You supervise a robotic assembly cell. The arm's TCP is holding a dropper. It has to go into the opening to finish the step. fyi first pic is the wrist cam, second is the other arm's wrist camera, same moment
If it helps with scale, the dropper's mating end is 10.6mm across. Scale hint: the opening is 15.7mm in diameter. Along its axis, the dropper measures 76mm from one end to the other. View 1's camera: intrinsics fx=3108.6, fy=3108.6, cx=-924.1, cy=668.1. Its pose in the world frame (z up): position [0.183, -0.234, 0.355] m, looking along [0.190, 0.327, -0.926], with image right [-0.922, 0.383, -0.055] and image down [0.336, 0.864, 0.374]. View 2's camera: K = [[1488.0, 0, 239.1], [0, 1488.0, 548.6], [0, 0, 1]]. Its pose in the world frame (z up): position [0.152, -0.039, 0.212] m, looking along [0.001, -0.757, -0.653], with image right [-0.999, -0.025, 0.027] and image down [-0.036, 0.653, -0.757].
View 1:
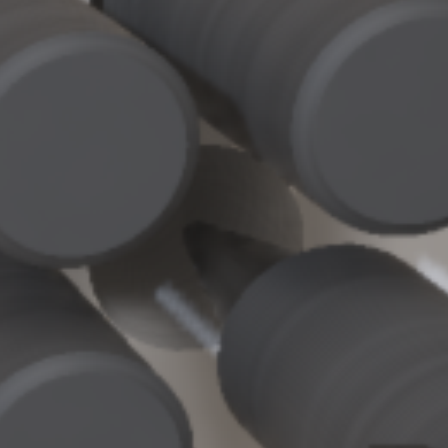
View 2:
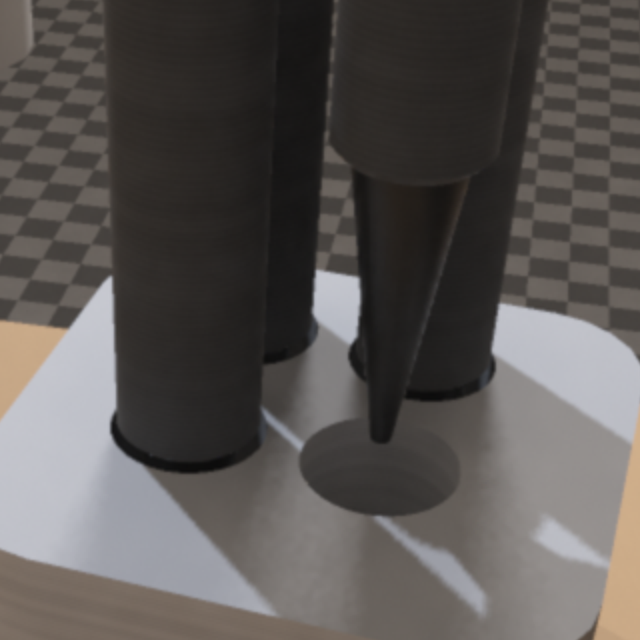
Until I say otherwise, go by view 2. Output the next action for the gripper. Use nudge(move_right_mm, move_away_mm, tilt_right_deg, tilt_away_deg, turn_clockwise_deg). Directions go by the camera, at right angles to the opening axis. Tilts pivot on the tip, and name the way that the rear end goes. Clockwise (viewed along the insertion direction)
nudge(0.2, -1.7, 0, 0, 0)

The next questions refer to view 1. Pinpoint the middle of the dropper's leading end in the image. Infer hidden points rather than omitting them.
x=196, y=234

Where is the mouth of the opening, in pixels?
x=195, y=249

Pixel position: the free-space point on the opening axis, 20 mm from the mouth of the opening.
x=276, y=321

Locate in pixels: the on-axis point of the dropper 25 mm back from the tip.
x=302, y=327

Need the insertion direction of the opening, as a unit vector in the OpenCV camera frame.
[0.05, -0.37, 0.93]

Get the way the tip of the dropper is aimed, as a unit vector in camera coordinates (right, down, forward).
[0.05, -0.37, 0.93]

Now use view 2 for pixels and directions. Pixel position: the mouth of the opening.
x=379, y=465

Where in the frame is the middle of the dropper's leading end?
x=380, y=437

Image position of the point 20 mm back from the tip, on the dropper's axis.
x=401, y=254

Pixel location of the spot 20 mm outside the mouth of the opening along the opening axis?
x=399, y=284

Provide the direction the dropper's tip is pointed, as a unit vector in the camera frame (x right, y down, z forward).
[-0.03, 0.76, 0.65]

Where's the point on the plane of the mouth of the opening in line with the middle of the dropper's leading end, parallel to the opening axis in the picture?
x=378, y=454

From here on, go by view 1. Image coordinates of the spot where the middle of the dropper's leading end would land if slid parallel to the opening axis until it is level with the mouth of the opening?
x=188, y=228

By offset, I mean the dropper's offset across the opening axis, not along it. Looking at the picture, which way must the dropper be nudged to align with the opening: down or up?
Down

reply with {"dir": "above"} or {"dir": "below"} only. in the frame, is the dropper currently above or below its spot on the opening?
{"dir": "above"}
